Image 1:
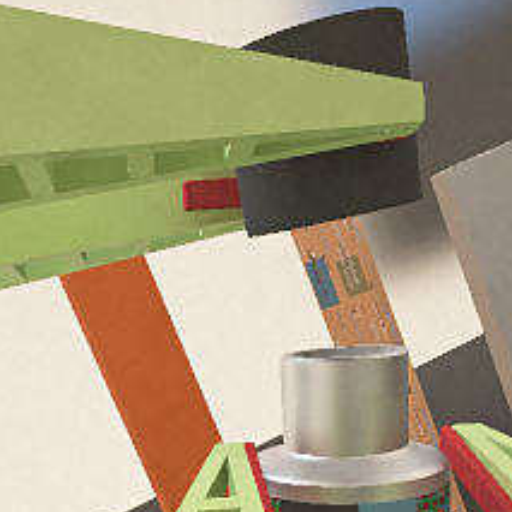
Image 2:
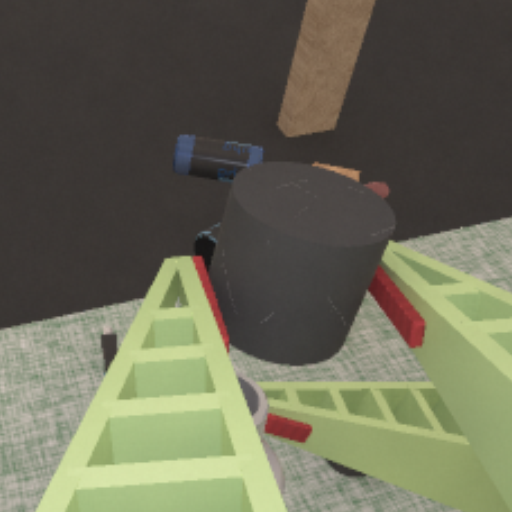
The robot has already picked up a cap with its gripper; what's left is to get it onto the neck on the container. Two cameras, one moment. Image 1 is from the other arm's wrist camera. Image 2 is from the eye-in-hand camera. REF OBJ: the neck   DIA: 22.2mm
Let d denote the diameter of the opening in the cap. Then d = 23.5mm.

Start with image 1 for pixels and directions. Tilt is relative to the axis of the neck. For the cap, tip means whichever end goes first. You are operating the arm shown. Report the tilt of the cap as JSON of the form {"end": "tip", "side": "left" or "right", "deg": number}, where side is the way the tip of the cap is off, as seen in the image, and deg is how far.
{"end": "tip", "side": "right", "deg": 6}
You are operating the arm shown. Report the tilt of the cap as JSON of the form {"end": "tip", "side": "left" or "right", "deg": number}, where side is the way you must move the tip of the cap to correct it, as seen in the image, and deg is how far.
{"end": "tip", "side": "left", "deg": 6}
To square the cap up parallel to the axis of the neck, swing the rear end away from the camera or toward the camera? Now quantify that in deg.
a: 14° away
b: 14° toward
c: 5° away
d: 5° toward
c
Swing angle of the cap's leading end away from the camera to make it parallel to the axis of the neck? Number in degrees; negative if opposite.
-5
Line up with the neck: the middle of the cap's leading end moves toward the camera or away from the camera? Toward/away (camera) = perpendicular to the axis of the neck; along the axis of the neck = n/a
away
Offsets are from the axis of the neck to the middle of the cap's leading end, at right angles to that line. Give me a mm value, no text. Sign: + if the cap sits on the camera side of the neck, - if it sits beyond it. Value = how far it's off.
7.9
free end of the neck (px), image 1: (342,351)
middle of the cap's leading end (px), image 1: (332,218)
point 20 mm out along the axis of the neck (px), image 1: (340,234)
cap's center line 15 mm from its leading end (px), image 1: (318,119)
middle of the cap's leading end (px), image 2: (272,316)
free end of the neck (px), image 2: (216,394)
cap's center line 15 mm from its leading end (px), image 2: (294,252)
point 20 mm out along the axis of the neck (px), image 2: (230,315)
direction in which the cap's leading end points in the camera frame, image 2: [-0.11, 0.80, 0.59]
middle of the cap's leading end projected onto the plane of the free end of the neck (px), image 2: (253,406)
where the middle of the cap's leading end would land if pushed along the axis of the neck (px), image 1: (335,356)
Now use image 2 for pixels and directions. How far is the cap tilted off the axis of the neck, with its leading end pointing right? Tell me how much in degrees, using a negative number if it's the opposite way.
-6
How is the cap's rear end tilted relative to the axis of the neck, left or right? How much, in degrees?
6° right
